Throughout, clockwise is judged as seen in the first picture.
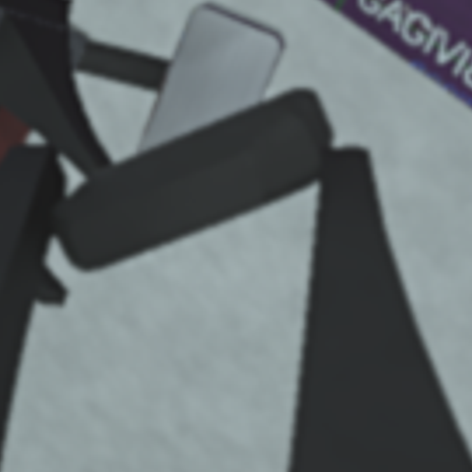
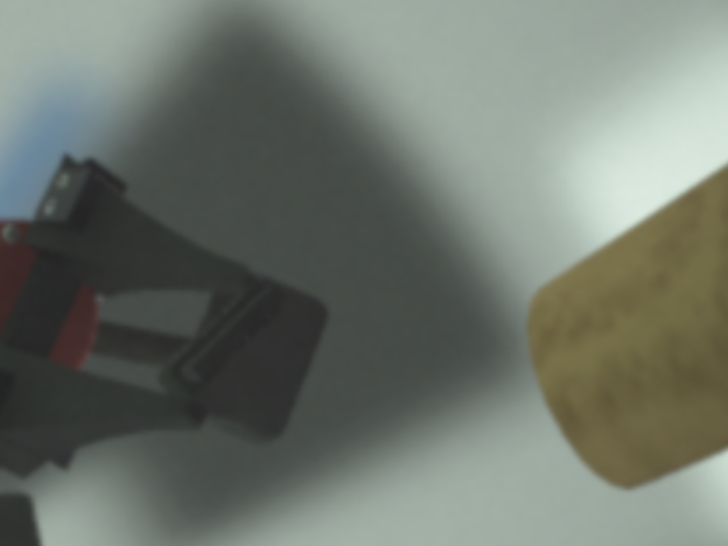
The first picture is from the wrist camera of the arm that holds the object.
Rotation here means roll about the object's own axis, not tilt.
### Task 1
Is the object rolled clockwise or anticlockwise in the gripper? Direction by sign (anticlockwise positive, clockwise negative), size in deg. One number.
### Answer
22
